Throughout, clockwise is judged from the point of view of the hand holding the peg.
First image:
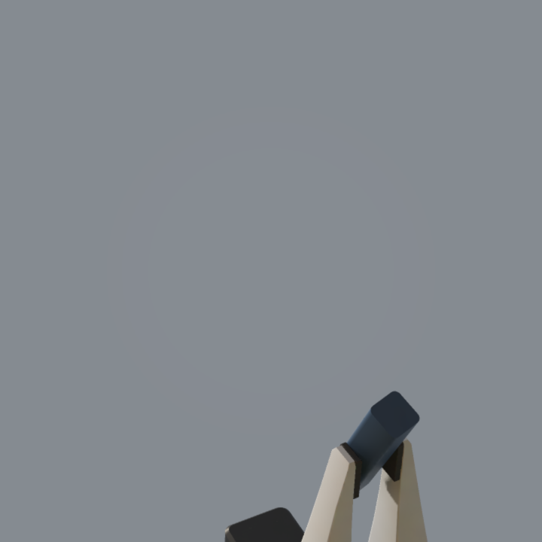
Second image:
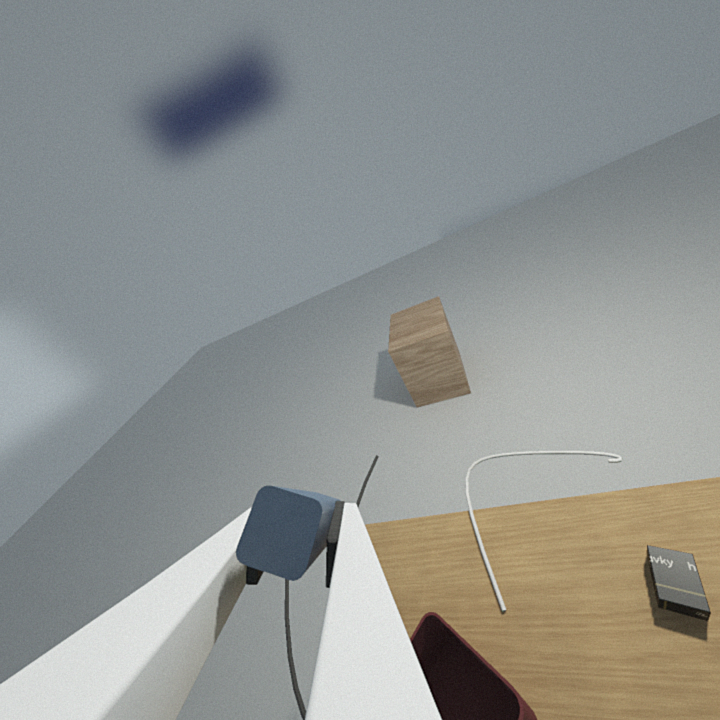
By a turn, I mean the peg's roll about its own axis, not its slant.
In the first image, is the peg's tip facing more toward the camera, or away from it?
Toward

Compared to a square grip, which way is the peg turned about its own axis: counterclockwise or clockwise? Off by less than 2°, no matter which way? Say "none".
Clockwise

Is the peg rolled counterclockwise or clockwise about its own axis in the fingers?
Clockwise

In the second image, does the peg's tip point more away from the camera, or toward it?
Away
